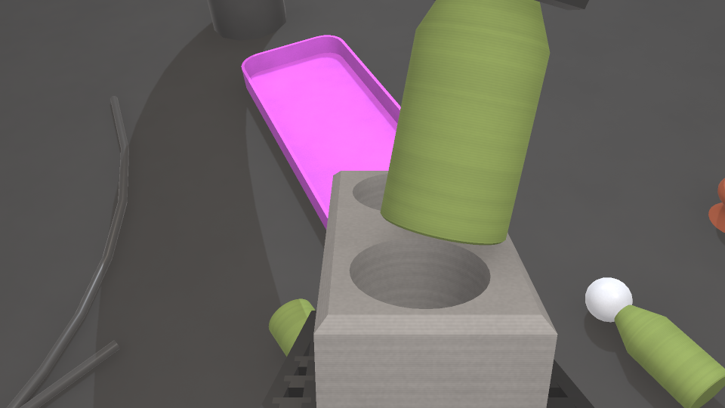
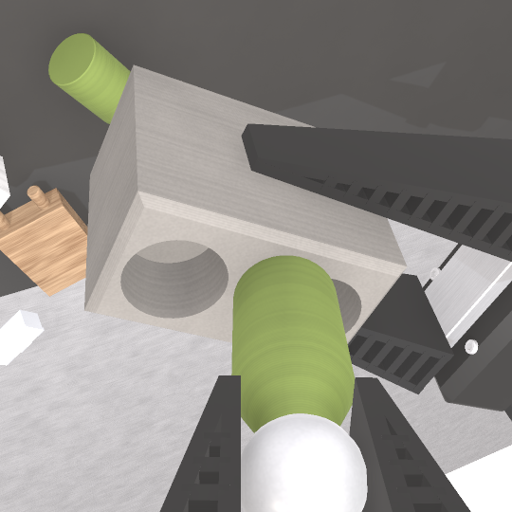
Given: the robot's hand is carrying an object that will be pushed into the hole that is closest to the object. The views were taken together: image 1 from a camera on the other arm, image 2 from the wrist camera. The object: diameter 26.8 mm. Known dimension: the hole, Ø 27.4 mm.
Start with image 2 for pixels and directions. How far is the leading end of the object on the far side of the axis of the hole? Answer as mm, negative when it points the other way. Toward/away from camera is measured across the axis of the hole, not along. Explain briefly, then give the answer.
Image 2: leading end at x=284, y=300, hole at x=312, y=314
Image 1: leading end at x=442, y=226, hole at x=419, y=270
Let g be the gap along the axis, d the offset away from image 2's camera, and s the offset to the right in image 2
s ≈ -6.2 mm
In image 2 it looks -5.2 mm out along the axis: 0.74 g + 0.67 d + 0.01 s = -5.2
In image 1 it looks 9.5 mm out along the axis: 0.87 g - 0.34 d - 0.36 s = 9.5
Solving: g = 3.7 mm, d = -11.8 mm
=> -11.8
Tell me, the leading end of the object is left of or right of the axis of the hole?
Left
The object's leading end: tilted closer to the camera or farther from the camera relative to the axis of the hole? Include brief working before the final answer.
Leading end at x=284, y=300
50 mm back along its center line: x=296, y=426
If it were straight, that would be at x=323, y=467
The difference has a component of 37.4 px closer to the camera
At about 2.72 px/mm, that's 37.4 / 2.72 = 13.7 mm
Its back end leans asin(13.7 / 50) = 16° that way, so its leading end points farther from the camera
=> Farther
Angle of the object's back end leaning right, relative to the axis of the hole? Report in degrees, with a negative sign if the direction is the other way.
-3
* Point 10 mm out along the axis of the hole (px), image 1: x=421, y=223
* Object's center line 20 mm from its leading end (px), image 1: x=462, y=132
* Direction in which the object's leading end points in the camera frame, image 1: [-0.18, 0.97, 0.19]
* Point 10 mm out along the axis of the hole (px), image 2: x=319, y=341
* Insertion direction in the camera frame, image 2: [-0.12, -0.66, 0.74]
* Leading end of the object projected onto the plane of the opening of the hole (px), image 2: x=282, y=290
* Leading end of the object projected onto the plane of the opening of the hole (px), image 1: x=441, y=241
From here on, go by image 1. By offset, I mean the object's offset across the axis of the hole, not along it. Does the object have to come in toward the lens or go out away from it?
in
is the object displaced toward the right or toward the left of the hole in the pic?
toward the right
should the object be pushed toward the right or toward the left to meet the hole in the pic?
toward the left
